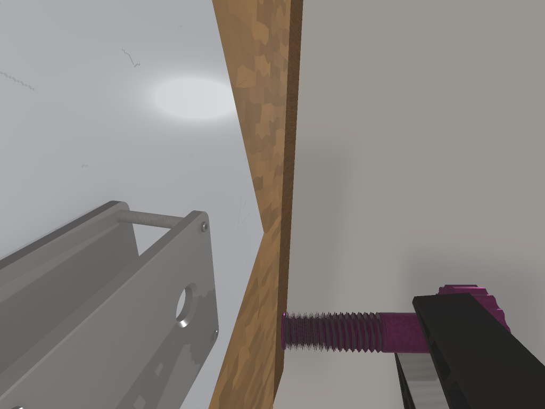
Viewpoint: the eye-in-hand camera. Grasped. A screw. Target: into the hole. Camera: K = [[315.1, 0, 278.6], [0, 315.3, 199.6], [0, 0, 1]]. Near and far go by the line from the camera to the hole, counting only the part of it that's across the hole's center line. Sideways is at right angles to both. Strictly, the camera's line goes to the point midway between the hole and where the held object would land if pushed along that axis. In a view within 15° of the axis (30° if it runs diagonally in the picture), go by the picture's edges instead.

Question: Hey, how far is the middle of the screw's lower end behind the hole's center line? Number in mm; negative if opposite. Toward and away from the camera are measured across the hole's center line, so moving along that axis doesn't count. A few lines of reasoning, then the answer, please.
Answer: Tip at [282, 330], hole at [188, 304]
Gap along the axis ≈ 36.8 mm
Pushed straight in, it lands at [178, 310]
Its miss has a component of 7.3 px toward the viewer
Scale that way ≈ 1.25 px/mm
Offset = 7.3 / 1.25 = 5.8 mm
Final answer: -5.8
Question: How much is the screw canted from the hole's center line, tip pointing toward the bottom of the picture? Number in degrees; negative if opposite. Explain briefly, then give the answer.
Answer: Tip at [282, 330]
30 mm back along its center line: [377, 332]
If it were straight, that would be at [379, 350]
The difference has a component of 17.9 px toward the top of the picture
At about 3.52 px/mm, that's 17.9 / 3.52 = 5.1 mm
Its rear end leans asin(5.1 / 30) = 10° that way, so its tip points toward the bottom of the picture
Final answer: +10
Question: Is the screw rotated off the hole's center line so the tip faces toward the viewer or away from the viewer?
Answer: toward
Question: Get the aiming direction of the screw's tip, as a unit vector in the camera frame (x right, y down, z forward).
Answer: [-1.00, 0.02, 0.07]
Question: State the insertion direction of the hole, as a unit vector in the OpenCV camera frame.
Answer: [-0.97, -0.10, 0.22]
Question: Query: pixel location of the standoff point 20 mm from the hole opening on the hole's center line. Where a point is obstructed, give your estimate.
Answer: [239, 314]
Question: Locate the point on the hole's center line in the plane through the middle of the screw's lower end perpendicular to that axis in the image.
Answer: [286, 323]
